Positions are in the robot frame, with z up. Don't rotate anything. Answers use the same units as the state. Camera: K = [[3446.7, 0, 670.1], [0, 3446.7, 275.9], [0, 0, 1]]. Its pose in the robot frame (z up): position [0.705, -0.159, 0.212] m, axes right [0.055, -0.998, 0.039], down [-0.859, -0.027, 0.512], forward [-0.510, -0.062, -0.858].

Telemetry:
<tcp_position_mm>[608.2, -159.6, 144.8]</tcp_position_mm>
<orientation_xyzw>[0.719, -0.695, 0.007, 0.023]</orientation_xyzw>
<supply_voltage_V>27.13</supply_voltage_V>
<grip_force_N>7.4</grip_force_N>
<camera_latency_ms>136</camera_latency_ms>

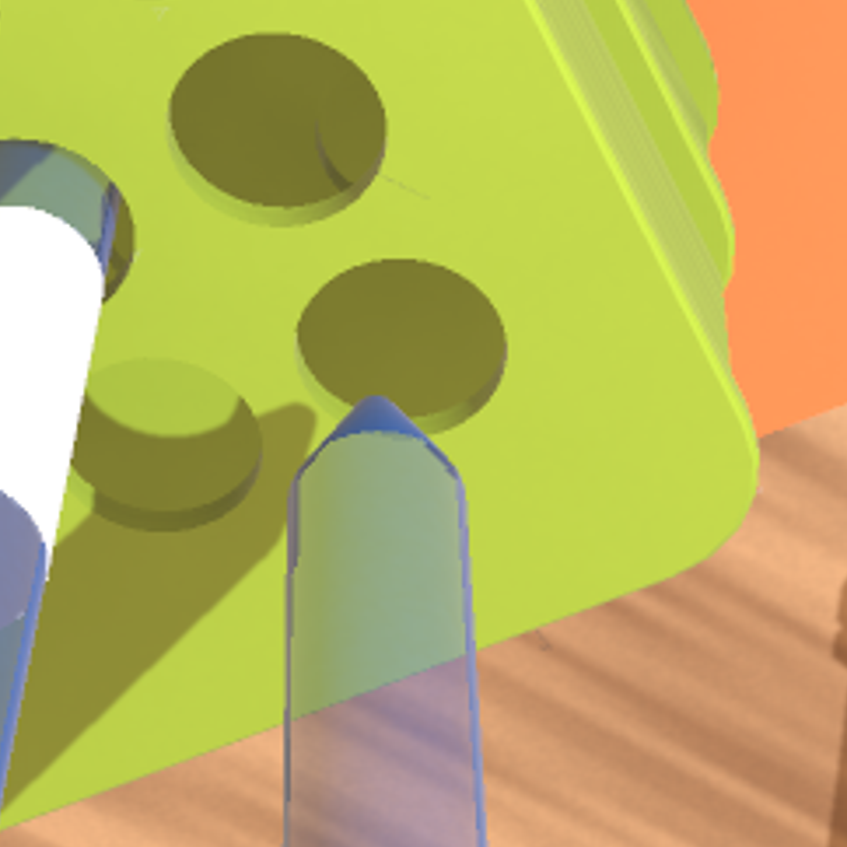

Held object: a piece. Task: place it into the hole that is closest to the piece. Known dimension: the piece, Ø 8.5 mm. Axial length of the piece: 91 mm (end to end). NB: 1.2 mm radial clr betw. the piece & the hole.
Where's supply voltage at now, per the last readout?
27.13 V
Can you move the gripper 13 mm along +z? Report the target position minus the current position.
[0.0, 0.0, 13.0]
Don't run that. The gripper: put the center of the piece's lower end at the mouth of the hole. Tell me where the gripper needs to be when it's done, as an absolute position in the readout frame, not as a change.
[608.1, -160.7, 138.6]
